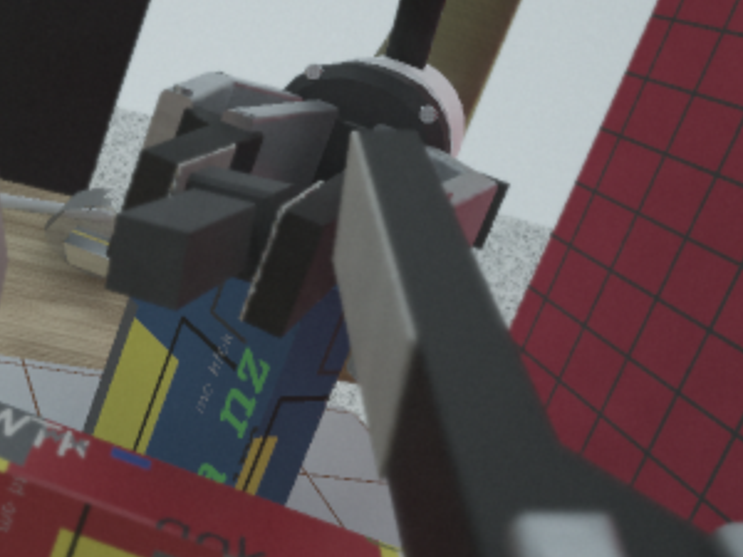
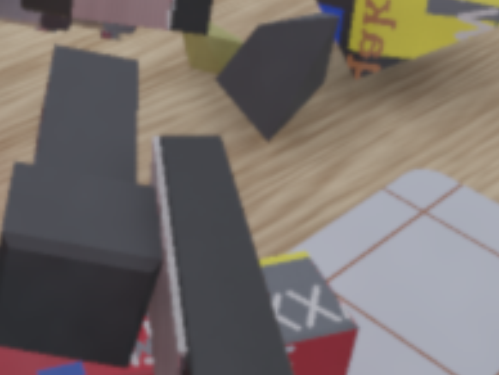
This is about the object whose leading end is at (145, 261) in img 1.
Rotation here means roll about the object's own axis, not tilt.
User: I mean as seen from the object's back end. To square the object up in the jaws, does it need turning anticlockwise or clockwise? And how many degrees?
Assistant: 10° anticlockwise

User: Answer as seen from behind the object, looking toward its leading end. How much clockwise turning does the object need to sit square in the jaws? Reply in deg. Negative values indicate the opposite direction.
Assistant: -10

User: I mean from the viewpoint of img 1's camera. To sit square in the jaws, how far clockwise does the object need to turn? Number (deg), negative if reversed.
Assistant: +10

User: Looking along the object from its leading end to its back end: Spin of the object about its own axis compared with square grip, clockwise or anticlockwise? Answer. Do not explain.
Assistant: Anticlockwise

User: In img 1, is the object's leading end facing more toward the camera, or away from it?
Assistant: Toward
